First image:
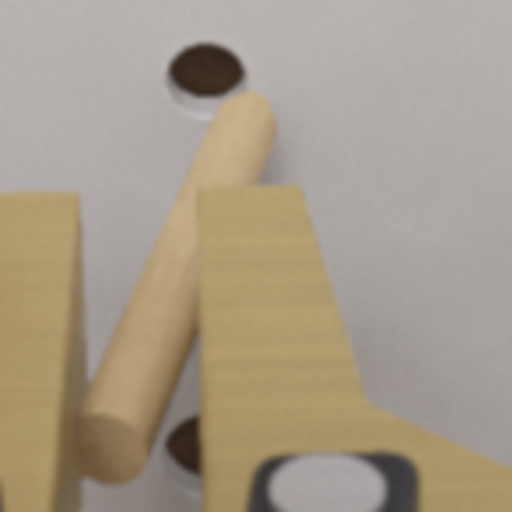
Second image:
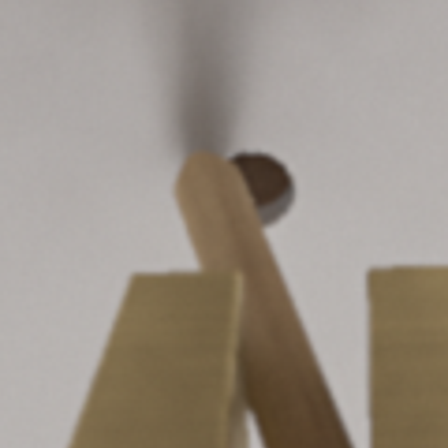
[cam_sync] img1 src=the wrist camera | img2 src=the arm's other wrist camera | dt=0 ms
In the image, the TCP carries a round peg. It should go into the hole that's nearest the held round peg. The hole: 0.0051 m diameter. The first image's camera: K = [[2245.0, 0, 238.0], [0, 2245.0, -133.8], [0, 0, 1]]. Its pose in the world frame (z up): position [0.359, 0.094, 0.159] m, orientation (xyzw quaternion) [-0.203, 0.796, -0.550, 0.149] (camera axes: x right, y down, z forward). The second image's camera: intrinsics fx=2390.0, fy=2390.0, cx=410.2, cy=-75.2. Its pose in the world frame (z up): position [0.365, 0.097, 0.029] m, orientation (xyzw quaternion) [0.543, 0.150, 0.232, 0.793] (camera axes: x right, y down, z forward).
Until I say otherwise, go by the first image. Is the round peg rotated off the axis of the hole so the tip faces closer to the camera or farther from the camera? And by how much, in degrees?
1° closer

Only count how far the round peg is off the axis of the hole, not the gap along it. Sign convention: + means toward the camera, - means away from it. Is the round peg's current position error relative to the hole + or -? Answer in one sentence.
The error is -.

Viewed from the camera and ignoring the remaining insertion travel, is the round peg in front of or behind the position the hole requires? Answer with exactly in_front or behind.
behind

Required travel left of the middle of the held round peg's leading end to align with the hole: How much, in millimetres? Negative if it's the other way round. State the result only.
3

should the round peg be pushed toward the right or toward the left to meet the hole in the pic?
toward the left

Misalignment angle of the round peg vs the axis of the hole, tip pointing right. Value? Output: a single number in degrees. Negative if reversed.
11
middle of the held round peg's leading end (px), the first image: (252, 108)
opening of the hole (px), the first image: (206, 80)
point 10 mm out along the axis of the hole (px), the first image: (203, 155)
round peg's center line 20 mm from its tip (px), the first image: (183, 270)
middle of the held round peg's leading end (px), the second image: (201, 168)
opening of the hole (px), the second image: (251, 190)
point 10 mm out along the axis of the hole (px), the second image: (250, 273)
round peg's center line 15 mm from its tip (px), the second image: (248, 291)
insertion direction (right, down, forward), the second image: [-0.05, -0.36, 0.93]
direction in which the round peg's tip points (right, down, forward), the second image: [-0.25, -0.35, 0.91]
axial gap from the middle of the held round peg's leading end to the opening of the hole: 0 mm
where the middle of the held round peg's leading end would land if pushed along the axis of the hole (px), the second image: (201, 165)
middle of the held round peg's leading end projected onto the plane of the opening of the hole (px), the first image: (252, 105)

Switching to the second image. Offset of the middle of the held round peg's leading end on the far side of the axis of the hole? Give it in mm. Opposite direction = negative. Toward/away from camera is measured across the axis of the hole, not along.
-2

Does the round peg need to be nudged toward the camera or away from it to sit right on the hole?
Away from it
